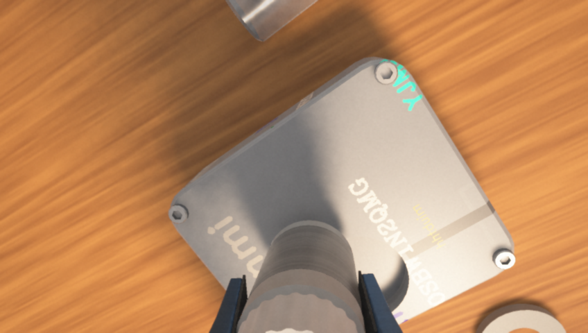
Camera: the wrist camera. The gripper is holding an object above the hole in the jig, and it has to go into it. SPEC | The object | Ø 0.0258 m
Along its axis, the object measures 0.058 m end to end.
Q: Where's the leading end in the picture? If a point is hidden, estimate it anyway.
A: (310, 259)

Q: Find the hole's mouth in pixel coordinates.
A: (359, 280)

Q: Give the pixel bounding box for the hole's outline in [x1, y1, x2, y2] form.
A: [311, 236, 408, 321]

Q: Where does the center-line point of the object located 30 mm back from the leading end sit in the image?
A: (304, 310)

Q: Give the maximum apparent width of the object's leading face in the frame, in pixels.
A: 72 px

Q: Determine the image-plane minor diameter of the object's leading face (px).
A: 68 px

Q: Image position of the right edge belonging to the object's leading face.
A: (346, 259)

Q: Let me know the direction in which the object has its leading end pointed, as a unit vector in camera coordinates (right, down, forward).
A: [0.09, -0.16, 0.98]

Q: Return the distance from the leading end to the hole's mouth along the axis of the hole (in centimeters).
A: 0.6 cm

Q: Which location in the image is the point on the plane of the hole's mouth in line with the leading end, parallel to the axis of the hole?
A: (311, 249)

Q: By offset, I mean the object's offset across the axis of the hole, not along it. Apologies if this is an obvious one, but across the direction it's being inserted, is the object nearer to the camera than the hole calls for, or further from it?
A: nearer

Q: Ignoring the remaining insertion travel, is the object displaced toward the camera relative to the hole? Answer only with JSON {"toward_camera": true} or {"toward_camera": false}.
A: {"toward_camera": true}

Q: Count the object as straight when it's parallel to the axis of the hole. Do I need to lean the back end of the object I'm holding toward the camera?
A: No.

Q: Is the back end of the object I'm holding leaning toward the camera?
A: Yes.
